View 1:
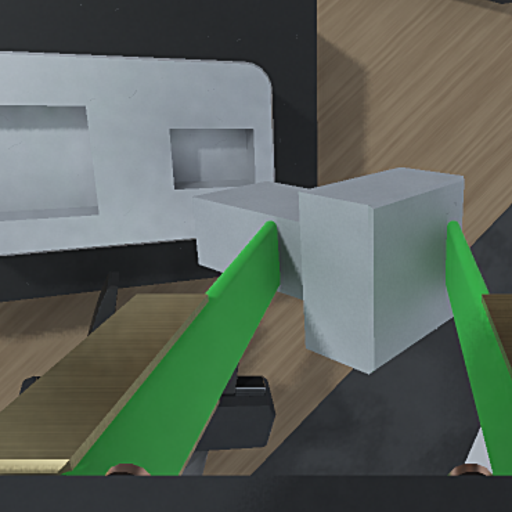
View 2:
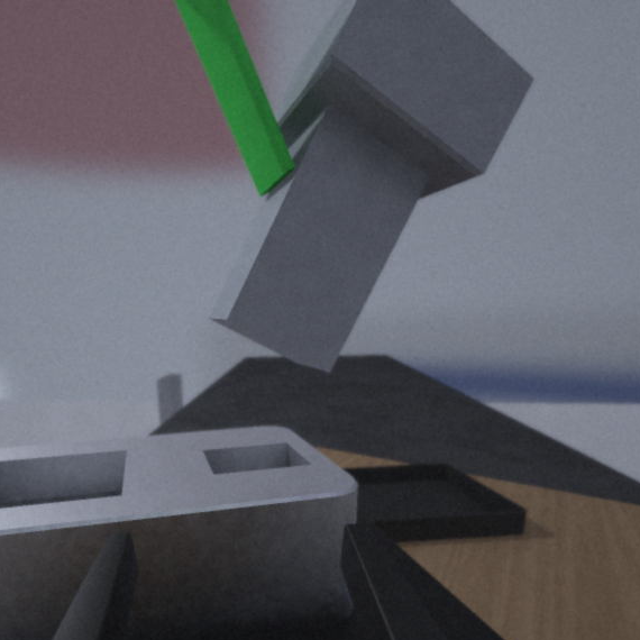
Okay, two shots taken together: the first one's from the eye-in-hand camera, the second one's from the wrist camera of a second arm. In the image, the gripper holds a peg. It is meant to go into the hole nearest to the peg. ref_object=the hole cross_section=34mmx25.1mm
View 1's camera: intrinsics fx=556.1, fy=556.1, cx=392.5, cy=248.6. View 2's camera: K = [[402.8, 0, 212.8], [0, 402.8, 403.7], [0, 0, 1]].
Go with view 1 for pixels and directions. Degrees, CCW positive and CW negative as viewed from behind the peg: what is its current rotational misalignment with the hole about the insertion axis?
2°
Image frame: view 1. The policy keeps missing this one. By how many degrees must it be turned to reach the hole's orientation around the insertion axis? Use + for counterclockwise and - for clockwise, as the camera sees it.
-2°
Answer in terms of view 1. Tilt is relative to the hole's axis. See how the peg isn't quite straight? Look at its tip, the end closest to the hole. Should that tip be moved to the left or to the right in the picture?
Right
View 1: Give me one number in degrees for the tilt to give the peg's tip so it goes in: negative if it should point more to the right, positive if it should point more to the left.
-28°
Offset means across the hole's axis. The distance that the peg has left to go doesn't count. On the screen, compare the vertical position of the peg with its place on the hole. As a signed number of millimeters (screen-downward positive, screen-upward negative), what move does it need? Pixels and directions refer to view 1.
-17 mm
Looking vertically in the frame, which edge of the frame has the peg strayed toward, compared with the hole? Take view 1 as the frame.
The bottom edge
